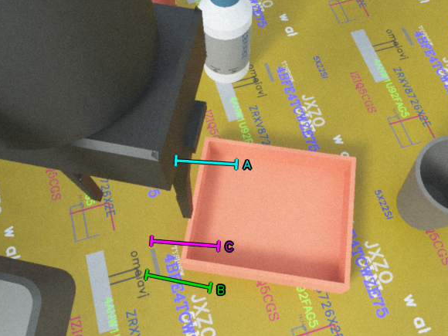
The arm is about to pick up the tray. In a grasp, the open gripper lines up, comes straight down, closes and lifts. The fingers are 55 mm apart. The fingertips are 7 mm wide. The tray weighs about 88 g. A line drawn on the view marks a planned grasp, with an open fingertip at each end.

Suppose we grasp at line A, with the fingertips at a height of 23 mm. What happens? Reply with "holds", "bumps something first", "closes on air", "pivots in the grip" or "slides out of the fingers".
holds
